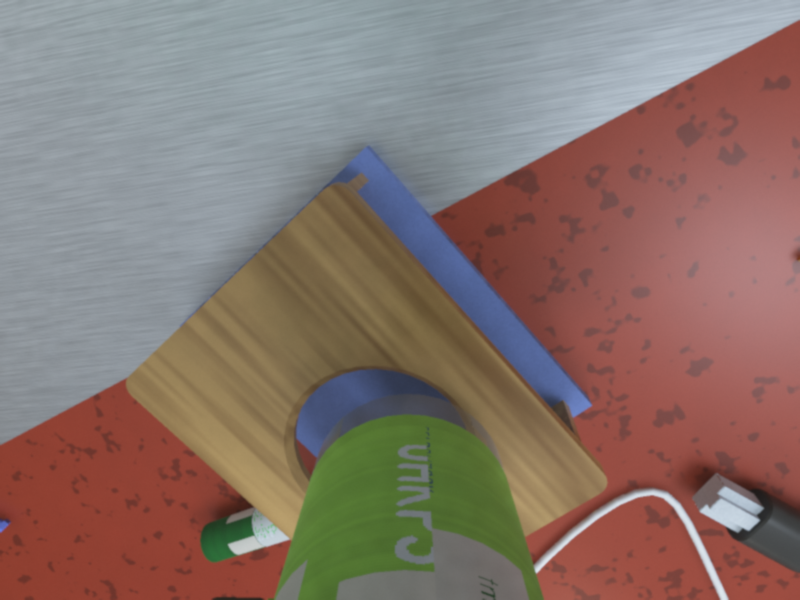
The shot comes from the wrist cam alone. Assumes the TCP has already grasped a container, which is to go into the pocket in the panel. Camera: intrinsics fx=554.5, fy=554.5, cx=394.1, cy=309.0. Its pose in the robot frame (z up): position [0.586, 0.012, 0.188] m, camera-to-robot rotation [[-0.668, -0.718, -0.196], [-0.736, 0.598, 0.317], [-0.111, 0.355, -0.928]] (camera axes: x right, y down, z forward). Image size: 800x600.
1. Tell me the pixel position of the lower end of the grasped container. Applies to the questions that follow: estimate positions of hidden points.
[408, 476]

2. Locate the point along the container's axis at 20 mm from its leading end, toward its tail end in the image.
[408, 530]

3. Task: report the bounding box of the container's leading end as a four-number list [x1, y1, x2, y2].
[325, 398, 492, 547]

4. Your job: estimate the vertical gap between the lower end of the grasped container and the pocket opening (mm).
8

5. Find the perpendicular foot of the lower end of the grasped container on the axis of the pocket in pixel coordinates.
[374, 474]

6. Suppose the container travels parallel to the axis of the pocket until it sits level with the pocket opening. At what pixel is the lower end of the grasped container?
[411, 455]

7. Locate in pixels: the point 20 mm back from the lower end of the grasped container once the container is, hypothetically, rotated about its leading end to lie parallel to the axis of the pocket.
[399, 538]

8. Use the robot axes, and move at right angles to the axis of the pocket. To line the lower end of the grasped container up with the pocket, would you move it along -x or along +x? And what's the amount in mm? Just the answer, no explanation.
5 mm +x

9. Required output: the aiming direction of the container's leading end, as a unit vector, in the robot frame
[-0.01, 0.13, -0.99]

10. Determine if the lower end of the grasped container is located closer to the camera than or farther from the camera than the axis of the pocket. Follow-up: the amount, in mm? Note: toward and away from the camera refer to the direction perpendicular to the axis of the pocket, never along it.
1 mm closer

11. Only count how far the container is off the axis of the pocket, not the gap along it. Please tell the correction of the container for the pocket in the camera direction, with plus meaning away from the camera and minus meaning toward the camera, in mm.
+1 mm

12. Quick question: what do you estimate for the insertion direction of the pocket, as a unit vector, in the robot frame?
[0.00, 0.00, -1.00]

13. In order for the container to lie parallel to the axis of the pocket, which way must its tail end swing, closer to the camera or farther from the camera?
Farther

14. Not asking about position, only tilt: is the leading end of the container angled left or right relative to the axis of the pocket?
Left

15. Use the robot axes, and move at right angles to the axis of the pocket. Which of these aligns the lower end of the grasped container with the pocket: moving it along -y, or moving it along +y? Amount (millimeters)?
6 mm +y
